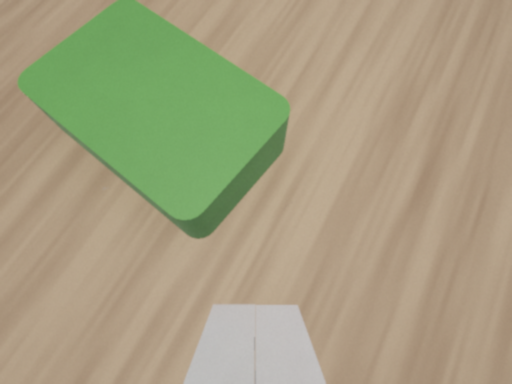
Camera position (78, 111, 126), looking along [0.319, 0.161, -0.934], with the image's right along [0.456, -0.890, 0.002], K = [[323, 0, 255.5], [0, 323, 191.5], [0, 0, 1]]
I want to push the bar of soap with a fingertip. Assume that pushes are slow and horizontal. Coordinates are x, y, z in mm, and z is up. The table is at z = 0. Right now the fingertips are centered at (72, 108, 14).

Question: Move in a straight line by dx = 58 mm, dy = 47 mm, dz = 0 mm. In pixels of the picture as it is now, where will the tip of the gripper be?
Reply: (216, 137)

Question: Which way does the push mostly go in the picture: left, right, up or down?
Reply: up

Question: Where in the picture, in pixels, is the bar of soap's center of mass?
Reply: (161, 114)

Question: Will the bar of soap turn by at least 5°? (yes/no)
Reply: yes
